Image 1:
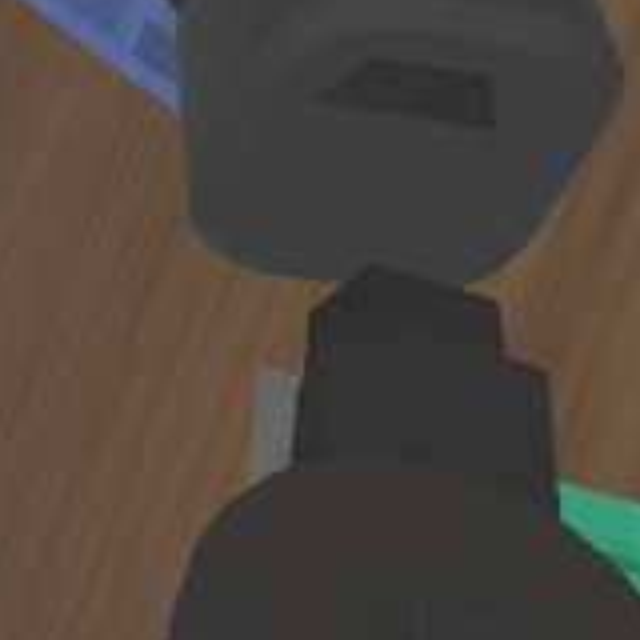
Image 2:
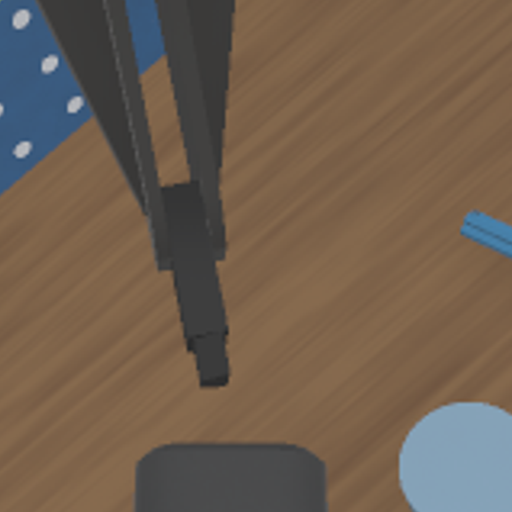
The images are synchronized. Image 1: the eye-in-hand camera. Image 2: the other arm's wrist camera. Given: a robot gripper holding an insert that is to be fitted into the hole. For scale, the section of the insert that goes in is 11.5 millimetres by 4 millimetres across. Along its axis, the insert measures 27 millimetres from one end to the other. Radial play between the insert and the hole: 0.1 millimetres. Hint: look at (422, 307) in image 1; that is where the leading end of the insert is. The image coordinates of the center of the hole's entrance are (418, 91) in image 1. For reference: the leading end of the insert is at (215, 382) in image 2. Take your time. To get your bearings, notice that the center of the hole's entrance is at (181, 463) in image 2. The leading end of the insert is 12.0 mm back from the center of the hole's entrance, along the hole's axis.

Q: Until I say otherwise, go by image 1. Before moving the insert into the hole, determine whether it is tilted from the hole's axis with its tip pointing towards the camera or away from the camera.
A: away
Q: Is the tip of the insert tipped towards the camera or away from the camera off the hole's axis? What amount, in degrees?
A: away, 17 degrees
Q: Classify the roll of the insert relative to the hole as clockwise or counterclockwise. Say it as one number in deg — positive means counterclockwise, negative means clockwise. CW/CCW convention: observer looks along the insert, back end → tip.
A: +1
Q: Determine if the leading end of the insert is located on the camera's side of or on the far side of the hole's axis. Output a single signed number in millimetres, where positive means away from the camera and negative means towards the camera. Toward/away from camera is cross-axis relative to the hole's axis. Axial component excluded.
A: +3.8
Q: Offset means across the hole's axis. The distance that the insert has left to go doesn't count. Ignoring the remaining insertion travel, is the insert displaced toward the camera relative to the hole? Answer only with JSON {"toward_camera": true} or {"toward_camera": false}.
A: {"toward_camera": false}
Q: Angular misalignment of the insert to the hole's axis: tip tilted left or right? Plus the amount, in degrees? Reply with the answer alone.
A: right, 7 degrees
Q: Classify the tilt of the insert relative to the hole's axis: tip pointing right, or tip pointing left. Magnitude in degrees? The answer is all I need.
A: right, 7 degrees
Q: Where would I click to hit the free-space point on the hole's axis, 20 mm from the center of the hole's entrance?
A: (482, 386)
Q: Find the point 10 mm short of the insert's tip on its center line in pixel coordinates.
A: (421, 436)
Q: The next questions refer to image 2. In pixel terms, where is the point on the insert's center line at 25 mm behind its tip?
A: (182, 211)
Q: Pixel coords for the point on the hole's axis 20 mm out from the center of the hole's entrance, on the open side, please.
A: (184, 330)
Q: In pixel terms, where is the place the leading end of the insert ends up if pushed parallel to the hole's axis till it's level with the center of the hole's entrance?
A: (214, 463)
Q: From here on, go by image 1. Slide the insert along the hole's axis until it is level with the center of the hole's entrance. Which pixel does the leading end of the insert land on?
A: (390, 141)
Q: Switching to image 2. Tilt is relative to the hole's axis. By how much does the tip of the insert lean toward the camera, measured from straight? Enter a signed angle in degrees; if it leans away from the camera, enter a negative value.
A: -14°
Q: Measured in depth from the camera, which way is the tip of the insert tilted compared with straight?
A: Away from the camera
